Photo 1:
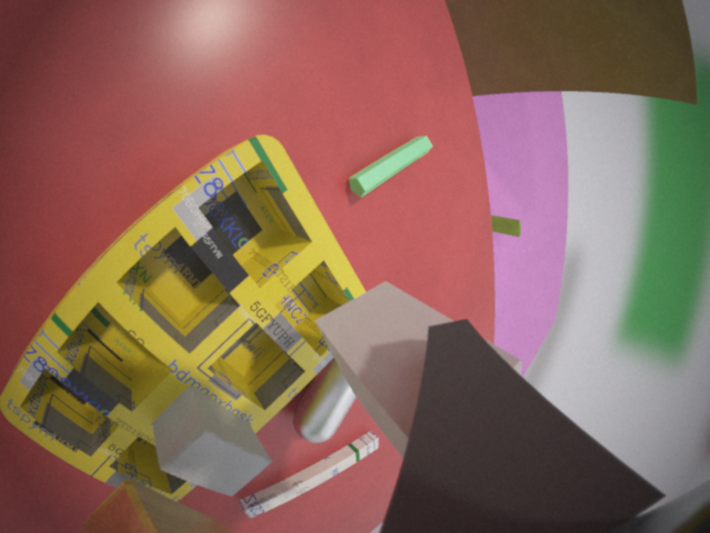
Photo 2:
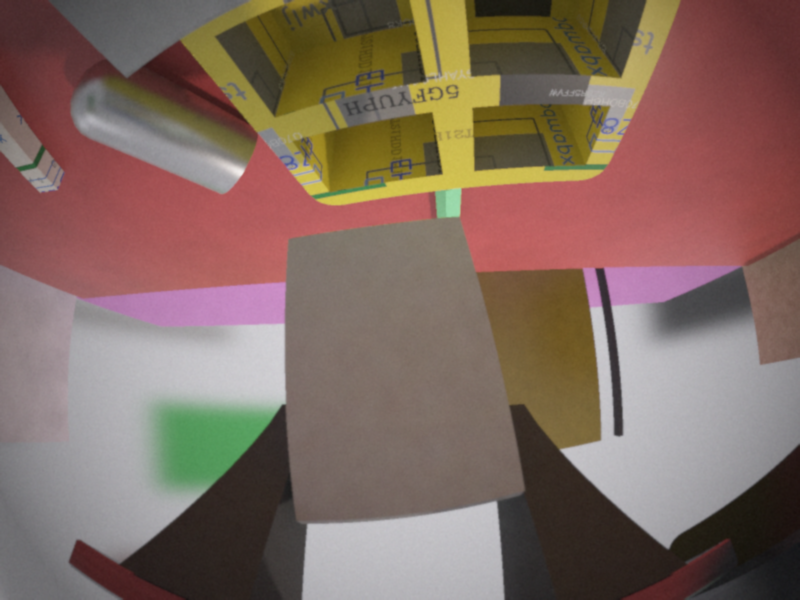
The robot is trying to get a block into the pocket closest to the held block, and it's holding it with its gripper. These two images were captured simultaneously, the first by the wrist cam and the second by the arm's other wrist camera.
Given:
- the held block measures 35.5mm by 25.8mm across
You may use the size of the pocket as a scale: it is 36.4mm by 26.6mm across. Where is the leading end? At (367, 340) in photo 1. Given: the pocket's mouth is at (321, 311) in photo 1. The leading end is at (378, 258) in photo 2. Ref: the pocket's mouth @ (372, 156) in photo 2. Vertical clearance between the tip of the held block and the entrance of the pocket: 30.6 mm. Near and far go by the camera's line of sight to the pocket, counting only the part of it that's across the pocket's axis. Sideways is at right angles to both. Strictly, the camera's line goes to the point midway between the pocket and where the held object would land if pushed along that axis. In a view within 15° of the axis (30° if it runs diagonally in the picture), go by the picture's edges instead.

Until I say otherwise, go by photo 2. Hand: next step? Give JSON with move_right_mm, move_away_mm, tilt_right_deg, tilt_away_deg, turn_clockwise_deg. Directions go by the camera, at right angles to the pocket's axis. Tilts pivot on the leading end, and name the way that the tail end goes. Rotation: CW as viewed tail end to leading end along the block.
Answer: {"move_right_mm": -1.2, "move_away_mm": 0.0, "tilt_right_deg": -5, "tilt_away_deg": 12, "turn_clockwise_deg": -11}
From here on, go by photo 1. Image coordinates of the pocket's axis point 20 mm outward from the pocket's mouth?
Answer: (349, 331)
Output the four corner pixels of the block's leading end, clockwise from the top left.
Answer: (317, 320), (383, 283), (407, 355), (353, 389)
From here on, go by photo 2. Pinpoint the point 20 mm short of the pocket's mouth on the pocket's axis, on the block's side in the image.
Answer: (372, 218)
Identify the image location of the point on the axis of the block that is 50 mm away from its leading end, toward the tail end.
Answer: (408, 485)
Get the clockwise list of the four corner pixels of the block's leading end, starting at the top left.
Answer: (292, 237), (455, 216), (444, 275), (319, 291)
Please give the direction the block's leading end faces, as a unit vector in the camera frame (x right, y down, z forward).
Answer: [-0.14, -0.88, 0.45]
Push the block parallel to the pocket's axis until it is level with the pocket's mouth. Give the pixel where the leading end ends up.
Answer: (377, 156)
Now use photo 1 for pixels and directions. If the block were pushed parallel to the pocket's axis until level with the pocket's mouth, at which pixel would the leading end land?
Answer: (320, 309)
